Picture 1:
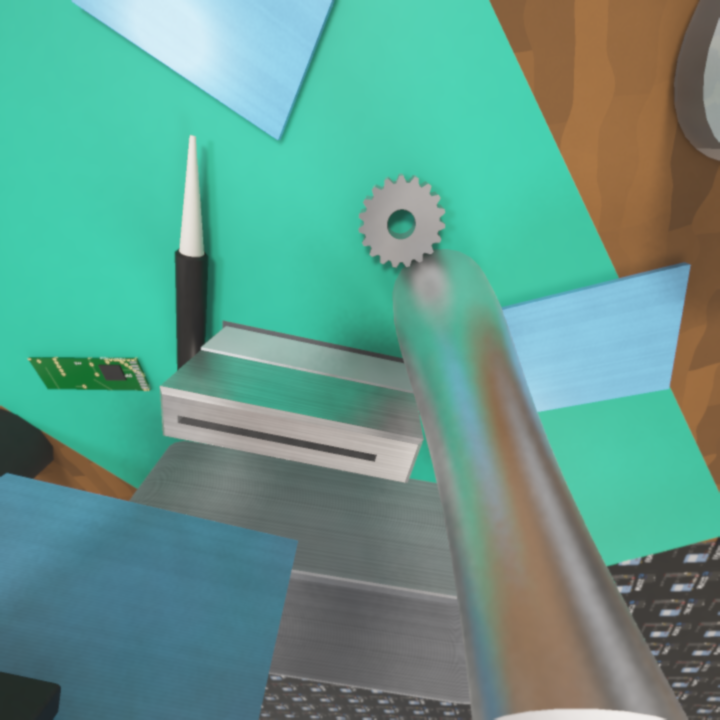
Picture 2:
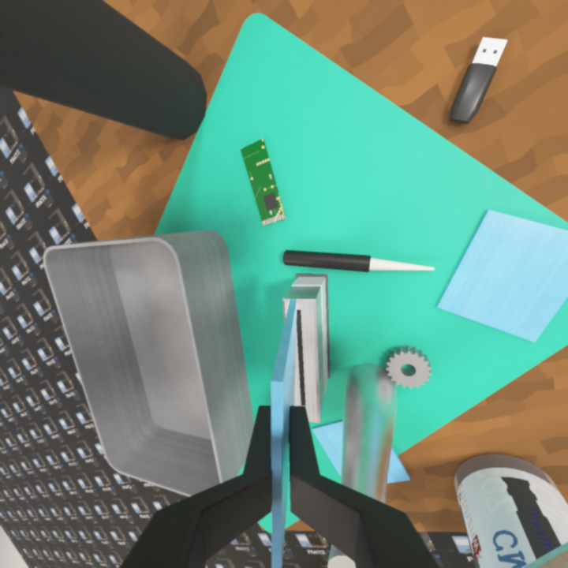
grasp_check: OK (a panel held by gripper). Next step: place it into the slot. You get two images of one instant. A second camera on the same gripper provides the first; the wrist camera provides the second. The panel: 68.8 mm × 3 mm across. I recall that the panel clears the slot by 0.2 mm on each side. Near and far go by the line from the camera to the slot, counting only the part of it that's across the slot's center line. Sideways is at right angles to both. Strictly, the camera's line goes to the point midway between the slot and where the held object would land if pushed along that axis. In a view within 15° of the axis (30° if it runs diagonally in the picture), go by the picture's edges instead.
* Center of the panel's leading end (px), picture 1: [157, 512]
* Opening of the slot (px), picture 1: [277, 439]
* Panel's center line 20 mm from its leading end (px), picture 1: [95, 592]
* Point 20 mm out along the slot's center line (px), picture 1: [259, 483]
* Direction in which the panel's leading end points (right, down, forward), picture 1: [0.01, -0.32, 0.95]
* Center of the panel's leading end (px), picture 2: [292, 364]
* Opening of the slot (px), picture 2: [300, 360]
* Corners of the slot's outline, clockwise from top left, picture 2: [295, 309], [300, 309], [305, 405], [300, 405]
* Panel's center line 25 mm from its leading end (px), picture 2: [287, 399]
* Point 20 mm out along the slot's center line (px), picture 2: [294, 378]
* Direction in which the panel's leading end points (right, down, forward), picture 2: [0.10, -0.28, 0.96]
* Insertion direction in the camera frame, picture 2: [0.24, -0.26, 0.94]
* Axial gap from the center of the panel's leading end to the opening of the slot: 37 mm
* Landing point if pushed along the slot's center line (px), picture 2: [304, 332]
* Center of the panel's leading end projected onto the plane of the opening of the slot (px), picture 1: [221, 420]
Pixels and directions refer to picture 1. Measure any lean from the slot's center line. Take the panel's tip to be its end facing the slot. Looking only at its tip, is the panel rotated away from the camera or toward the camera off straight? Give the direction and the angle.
Away from the camera, 7.7°
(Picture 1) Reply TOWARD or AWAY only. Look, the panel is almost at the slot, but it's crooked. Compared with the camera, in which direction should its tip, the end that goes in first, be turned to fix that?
TOWARD
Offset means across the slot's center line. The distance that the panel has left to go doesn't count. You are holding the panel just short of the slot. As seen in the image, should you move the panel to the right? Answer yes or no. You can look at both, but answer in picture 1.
Yes
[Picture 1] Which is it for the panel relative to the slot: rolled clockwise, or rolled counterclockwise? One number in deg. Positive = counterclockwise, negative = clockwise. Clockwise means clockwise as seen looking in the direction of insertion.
-4.3
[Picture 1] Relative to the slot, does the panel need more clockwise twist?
No.
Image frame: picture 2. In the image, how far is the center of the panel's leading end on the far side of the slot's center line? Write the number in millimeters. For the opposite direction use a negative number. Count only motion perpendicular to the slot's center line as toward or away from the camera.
-19
